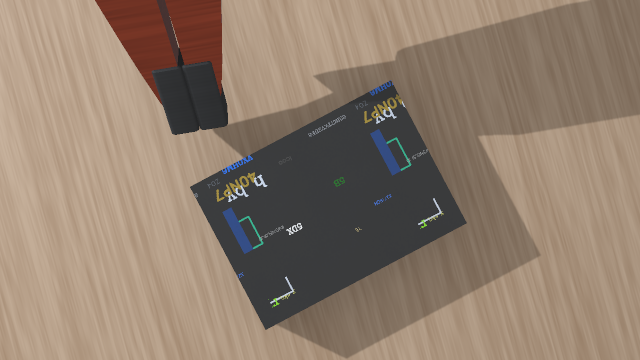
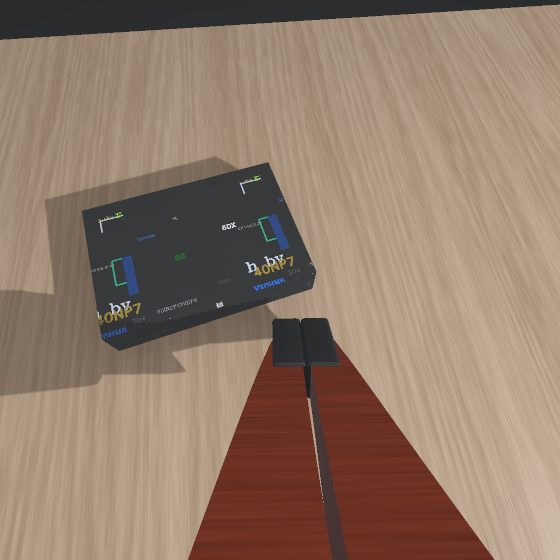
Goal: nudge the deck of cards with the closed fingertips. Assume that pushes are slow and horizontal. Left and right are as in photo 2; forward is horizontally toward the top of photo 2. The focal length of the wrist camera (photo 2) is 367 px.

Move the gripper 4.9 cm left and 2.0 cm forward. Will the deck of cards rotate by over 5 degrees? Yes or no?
Yes
